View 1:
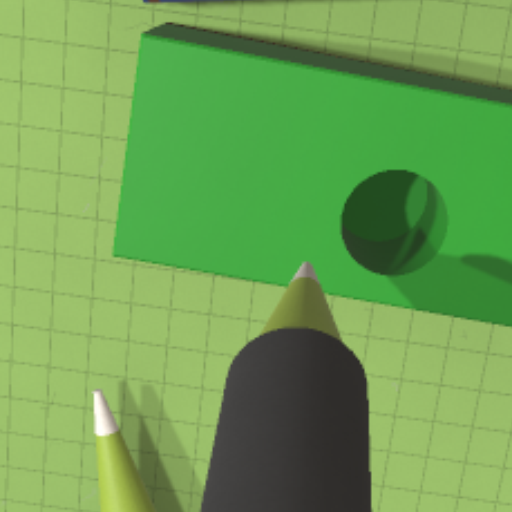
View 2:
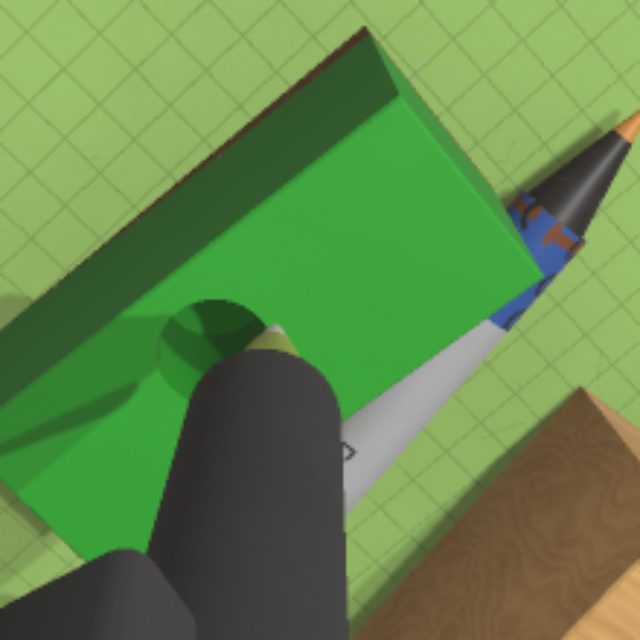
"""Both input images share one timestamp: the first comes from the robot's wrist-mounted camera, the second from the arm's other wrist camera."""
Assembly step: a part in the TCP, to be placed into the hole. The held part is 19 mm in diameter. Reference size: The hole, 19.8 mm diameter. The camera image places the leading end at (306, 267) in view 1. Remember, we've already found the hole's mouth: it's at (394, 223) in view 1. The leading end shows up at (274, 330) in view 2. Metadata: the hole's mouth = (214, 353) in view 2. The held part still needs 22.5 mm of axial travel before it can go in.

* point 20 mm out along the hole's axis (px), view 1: (406, 249)
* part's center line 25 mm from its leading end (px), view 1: (301, 335)
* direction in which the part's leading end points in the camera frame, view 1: [0.05, -0.51, 0.86]
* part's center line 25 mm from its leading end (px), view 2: (268, 381)
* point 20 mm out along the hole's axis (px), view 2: (216, 408)
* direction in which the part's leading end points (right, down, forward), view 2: [0.08, -0.28, 0.96]
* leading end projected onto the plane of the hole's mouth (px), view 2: (268, 273)
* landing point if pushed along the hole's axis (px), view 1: (303, 237)
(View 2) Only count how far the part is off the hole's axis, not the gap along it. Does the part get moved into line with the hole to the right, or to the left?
left
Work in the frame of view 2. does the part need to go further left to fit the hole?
yes
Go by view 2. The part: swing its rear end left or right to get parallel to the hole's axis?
right
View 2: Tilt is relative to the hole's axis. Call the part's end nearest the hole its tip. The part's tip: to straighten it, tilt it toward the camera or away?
Toward, by 8.7°.
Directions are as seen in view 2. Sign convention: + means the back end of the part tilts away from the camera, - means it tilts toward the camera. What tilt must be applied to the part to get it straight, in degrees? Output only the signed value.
+8.7
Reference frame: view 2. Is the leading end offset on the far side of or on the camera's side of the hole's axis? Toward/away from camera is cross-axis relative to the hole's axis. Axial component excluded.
camera's side
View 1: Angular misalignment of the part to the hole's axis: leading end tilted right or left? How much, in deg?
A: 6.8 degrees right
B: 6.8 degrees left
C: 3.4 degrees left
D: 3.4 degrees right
D
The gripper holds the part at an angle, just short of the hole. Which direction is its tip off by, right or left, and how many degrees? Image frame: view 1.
Right, 3.4 degrees
